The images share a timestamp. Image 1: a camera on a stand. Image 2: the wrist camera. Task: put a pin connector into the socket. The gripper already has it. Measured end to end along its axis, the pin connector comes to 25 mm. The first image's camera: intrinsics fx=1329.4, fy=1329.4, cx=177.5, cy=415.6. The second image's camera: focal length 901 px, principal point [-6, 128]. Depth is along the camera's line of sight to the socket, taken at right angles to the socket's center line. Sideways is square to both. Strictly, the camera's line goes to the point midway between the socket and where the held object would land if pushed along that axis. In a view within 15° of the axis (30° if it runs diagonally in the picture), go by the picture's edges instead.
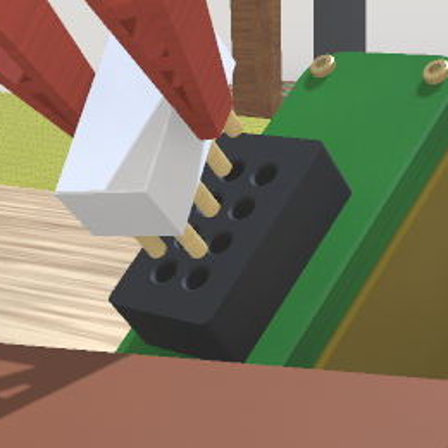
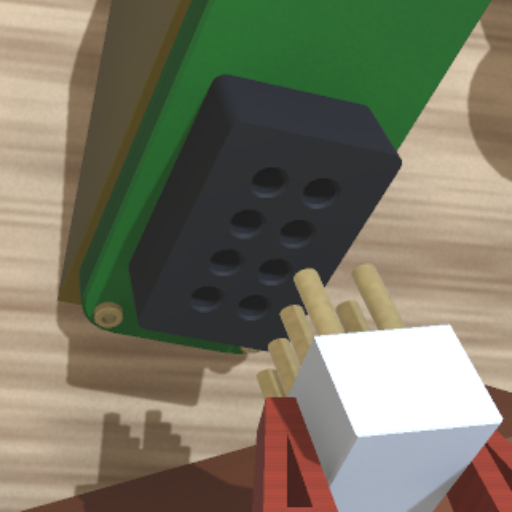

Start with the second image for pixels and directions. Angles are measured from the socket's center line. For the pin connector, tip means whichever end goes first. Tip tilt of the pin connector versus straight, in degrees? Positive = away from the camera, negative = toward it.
-10°

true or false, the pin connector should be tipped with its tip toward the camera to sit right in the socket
false
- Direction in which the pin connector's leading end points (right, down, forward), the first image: [0.44, 0.41, 0.79]

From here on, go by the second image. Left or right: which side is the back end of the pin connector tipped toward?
Right

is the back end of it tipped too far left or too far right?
right
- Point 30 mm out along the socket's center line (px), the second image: [319, 412]
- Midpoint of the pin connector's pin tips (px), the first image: [196, 189]
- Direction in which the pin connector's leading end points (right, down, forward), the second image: [-0.10, -0.68, 0.73]
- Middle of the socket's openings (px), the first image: [214, 222]
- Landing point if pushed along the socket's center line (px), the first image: [230, 235]
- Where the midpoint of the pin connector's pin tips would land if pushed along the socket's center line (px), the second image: [288, 265]
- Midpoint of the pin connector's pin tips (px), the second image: [311, 326]
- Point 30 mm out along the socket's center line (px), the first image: [129, 105]

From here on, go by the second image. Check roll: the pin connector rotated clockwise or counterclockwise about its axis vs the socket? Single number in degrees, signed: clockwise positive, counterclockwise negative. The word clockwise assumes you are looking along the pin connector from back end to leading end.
-14

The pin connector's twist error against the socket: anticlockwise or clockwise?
The twist error is anticlockwise.
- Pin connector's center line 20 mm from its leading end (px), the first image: [142, 120]
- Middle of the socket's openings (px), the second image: [261, 248]

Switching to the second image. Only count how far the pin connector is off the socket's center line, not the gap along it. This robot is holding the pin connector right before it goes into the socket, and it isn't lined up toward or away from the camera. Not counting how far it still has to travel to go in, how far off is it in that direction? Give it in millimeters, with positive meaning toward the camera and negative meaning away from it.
-5.2 mm
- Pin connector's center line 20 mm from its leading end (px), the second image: [369, 459]
